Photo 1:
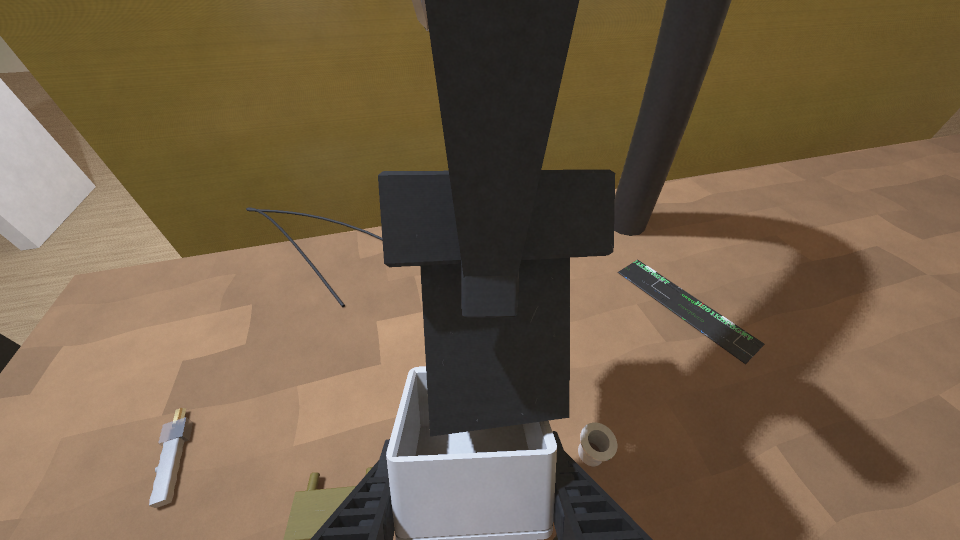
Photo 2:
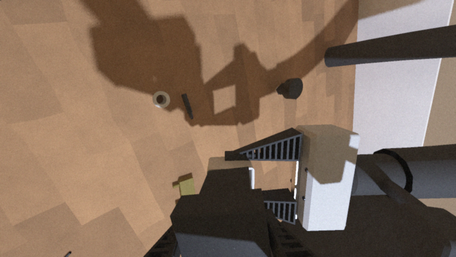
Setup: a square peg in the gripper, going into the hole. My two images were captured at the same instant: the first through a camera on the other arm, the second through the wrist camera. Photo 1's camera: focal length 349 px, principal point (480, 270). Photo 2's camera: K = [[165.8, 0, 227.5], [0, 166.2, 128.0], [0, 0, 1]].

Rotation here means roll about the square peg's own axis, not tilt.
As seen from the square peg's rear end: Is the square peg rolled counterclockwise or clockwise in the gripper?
Counterclockwise
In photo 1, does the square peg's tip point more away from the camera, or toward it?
Away
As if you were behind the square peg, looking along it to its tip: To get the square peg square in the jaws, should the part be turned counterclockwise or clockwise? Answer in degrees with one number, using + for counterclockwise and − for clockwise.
-8
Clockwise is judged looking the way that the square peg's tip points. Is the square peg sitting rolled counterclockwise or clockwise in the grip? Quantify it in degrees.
8° counterclockwise
